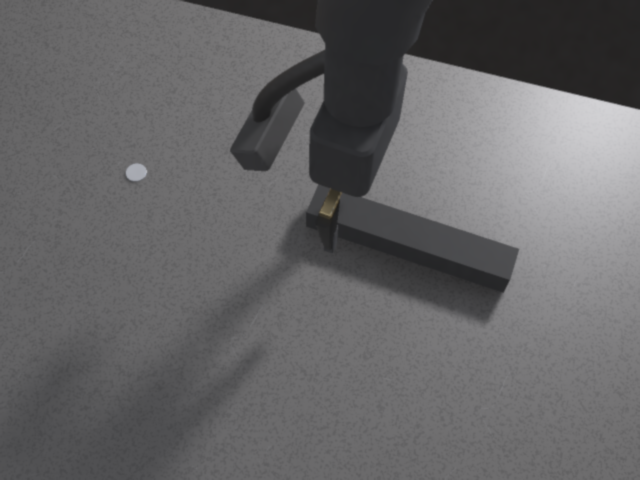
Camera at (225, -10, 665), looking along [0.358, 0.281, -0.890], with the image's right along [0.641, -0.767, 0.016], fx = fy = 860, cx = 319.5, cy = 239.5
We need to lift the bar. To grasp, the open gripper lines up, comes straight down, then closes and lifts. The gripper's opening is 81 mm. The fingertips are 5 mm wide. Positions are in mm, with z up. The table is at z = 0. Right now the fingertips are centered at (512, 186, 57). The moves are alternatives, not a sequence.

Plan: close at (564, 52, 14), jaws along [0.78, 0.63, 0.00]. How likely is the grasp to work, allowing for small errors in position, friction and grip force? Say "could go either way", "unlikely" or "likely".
unlikely

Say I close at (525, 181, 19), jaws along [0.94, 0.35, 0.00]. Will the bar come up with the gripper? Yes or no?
Yes

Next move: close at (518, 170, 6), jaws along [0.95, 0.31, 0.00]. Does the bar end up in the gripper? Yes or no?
Yes

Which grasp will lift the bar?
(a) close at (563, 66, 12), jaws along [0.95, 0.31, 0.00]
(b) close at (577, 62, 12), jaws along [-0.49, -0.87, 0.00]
(a)

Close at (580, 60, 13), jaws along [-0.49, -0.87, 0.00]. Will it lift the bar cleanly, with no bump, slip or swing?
No.

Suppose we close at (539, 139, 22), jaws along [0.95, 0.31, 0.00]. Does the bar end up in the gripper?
Yes
